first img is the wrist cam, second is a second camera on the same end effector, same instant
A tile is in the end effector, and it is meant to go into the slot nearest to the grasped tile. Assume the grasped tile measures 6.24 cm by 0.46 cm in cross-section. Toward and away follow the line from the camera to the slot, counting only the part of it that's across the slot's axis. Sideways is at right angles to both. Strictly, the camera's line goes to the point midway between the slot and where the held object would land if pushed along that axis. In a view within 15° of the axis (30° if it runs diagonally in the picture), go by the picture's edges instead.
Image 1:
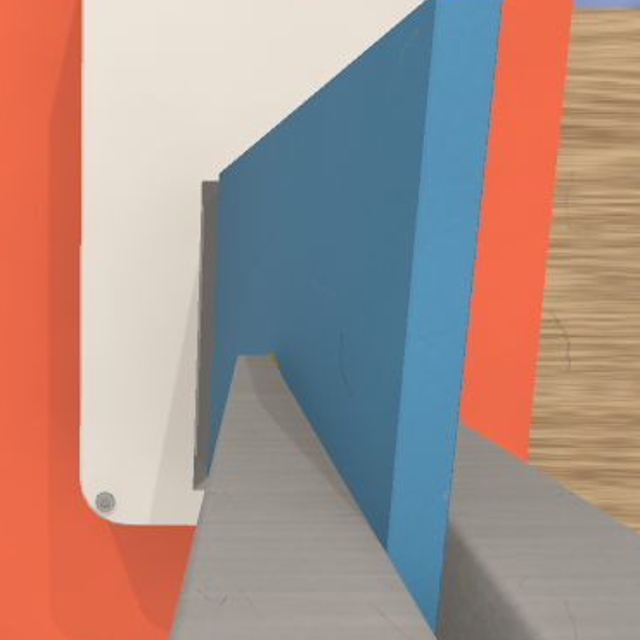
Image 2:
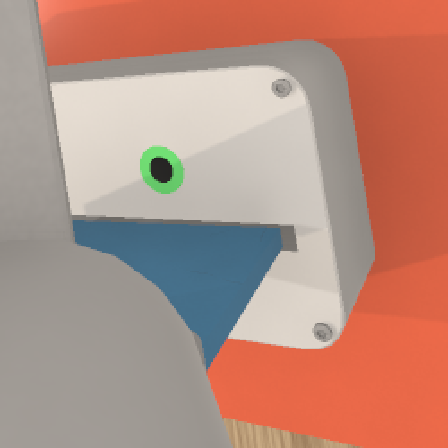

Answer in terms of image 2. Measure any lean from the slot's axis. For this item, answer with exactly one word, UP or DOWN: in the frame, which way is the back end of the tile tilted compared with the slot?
DOWN
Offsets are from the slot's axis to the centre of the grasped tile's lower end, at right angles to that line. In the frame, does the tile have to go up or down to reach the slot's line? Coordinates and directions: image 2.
It has to go down in the frame.
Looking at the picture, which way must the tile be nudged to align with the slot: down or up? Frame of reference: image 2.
Down
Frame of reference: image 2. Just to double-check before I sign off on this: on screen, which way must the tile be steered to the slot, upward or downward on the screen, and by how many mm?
Downward, 2 mm
